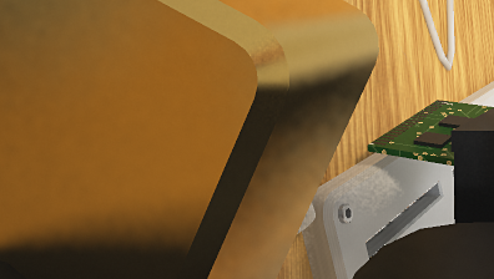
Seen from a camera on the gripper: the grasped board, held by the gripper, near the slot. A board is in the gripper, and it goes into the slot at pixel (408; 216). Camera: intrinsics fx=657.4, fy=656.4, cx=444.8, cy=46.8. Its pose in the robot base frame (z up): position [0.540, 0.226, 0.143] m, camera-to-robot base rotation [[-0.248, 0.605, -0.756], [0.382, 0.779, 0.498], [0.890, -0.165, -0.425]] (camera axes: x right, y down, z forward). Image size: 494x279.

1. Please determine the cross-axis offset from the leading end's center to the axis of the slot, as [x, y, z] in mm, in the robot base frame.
[15.0, 19.3, 0.0]

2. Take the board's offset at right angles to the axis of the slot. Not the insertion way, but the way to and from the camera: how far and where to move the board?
2.9 mm farther from the camera

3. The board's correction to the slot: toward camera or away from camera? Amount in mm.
Away from camera, 2.9 mm.

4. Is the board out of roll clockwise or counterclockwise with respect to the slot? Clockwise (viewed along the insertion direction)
counterclockwise

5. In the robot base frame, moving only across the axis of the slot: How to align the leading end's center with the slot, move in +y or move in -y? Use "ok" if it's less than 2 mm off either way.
+y

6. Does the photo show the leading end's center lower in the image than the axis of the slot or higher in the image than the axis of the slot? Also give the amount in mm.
higher, 24.3 mm

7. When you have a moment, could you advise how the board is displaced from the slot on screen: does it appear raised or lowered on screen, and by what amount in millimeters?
Raised, 24.3 mm

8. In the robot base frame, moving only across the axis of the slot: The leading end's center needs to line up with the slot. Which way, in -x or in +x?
+x

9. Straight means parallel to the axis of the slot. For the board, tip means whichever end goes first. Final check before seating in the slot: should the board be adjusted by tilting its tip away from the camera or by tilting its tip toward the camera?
It should be adjusted by tilting its tip 3° away from the camera.

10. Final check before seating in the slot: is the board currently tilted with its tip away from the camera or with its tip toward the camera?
It is tilted with its tip 3° toward the camera.

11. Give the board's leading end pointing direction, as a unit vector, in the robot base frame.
[-0.13, -0.21, -0.97]

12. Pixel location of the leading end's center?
(405, 122)

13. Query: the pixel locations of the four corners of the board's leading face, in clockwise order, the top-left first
(366, 144), (436, 99), (436, 105), (367, 151)

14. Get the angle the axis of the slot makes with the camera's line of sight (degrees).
60 degrees

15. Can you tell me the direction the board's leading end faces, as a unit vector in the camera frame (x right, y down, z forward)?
[-0.91, -0.08, 0.40]

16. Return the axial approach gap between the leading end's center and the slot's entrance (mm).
3.1 mm

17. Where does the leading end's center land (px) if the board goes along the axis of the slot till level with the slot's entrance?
(395, 124)

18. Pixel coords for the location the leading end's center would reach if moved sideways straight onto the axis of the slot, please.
(418, 216)

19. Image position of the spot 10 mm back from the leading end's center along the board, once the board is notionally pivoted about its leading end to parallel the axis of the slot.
(438, 118)
